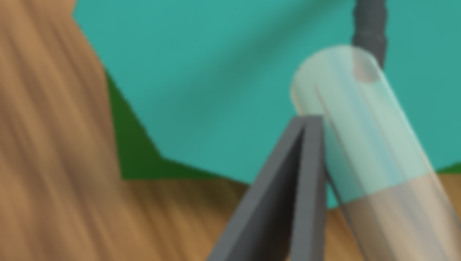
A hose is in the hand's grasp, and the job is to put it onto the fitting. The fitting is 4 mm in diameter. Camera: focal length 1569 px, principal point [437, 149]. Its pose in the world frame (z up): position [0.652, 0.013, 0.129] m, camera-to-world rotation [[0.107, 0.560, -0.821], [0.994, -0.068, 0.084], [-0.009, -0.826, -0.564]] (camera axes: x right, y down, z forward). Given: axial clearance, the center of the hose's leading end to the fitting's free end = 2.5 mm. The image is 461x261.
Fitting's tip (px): [368, 71]
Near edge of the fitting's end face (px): [369, 58]
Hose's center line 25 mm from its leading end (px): [408, 235]
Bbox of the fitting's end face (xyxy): [353, 58, 383, 83]
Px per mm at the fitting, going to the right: 9.4
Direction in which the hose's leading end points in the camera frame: [-0.32, -0.60, 0.73]
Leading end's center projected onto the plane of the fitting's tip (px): [335, 70]
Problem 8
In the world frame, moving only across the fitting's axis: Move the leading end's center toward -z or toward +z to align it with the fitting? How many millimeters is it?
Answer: -z, 0.2 mm
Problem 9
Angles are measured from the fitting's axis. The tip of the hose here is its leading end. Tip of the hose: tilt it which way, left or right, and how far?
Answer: 18° to the right
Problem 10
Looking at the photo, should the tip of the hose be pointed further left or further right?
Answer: It should be pointed further right.
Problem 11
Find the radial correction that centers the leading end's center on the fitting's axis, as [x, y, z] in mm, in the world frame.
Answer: [0.3, 3.5, -0.2]
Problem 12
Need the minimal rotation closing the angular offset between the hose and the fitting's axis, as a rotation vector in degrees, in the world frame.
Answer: [0, -5, -18]
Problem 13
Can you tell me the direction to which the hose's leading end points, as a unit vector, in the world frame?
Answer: [-0.97, -0.22, 0.09]
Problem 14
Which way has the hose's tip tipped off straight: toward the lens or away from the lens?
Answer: Toward the lens, by 4°.
